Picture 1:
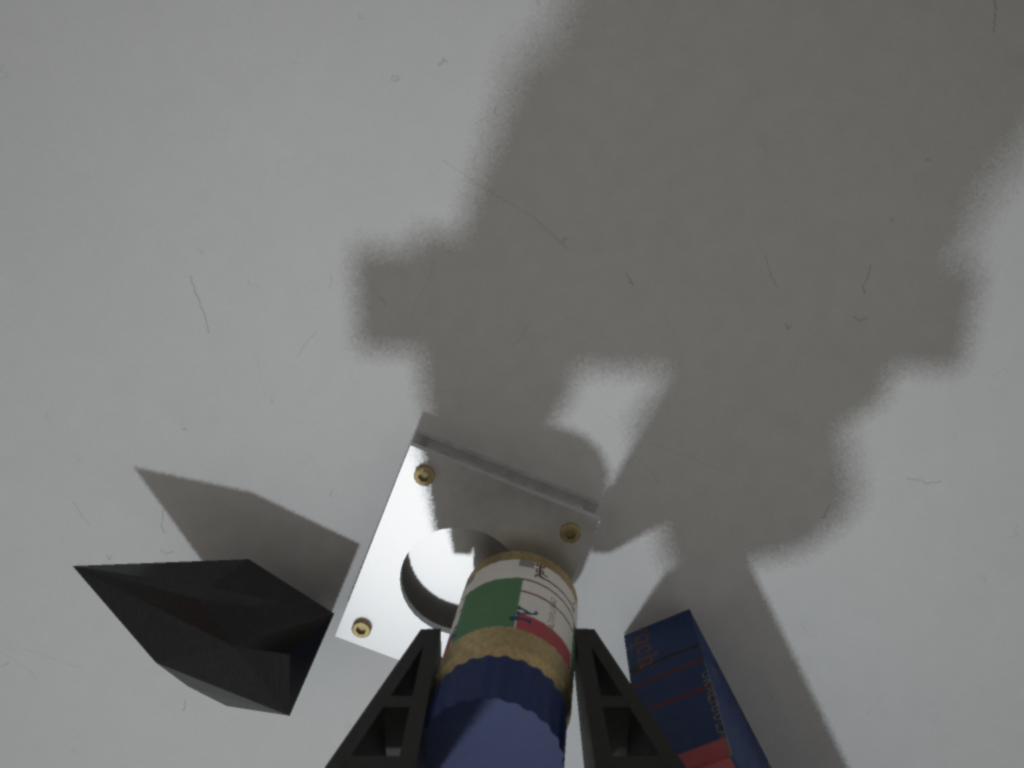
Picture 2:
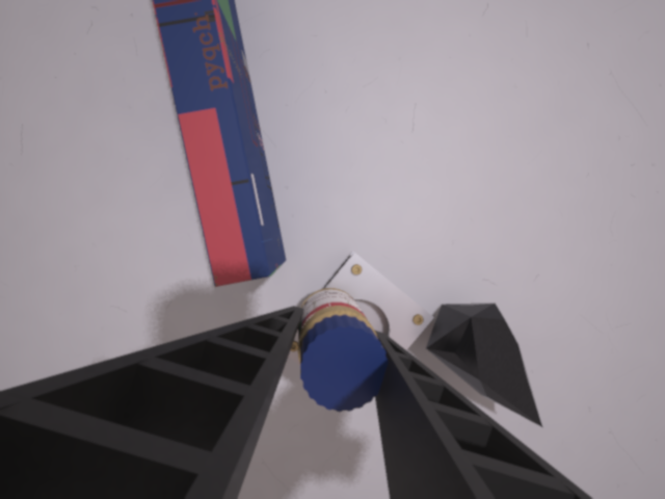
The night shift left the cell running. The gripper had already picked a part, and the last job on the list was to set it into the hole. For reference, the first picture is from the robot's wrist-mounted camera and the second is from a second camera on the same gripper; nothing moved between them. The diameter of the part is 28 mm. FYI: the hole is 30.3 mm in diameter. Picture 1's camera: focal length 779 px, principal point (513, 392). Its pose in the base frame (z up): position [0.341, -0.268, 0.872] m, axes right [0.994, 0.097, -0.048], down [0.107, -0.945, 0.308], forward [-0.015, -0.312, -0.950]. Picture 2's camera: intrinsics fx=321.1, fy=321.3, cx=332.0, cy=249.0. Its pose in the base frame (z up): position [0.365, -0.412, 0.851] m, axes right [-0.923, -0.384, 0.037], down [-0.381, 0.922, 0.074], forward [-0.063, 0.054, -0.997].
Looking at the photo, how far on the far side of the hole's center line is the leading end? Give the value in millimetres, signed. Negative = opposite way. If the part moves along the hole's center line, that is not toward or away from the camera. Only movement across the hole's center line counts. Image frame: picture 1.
1.1
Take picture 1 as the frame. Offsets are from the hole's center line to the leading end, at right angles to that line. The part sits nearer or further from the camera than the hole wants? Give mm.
Further, 1.1 mm.
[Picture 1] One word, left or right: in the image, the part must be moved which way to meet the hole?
left
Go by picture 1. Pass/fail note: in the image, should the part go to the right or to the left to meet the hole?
To the left
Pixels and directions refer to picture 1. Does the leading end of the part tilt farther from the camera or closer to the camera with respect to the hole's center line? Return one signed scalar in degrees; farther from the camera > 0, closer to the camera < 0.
-1
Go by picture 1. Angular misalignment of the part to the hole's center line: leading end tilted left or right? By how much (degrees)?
4° right
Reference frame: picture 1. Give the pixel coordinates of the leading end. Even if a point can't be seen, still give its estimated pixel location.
(520, 597)
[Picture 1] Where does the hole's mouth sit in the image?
(460, 582)
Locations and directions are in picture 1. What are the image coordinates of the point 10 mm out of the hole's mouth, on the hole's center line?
(455, 606)
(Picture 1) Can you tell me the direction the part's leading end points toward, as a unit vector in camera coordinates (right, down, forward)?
[0.11, -0.31, 0.94]
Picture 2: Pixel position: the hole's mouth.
(357, 331)
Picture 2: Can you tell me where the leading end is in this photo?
(329, 316)
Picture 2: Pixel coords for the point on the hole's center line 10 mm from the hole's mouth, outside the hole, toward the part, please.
(360, 338)
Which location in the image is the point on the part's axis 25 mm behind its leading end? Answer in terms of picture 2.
(334, 336)
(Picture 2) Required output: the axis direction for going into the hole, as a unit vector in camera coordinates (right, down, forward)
[-0.04, -0.07, 1.00]
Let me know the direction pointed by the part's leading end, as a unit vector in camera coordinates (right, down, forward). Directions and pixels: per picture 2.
[-0.10, -0.09, 0.99]
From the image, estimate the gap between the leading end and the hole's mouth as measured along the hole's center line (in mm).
0.9
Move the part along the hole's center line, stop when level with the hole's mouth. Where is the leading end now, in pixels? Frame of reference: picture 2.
(329, 316)
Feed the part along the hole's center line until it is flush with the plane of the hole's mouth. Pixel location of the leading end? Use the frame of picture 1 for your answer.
(521, 595)
